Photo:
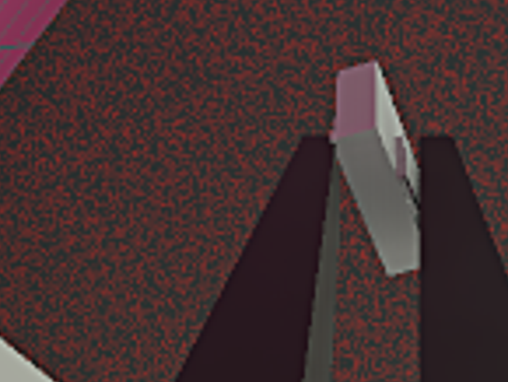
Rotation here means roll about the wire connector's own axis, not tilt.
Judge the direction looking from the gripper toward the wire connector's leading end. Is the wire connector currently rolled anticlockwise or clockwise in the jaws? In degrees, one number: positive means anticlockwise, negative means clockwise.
18

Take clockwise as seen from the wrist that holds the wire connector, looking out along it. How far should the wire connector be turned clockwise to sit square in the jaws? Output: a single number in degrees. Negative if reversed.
18
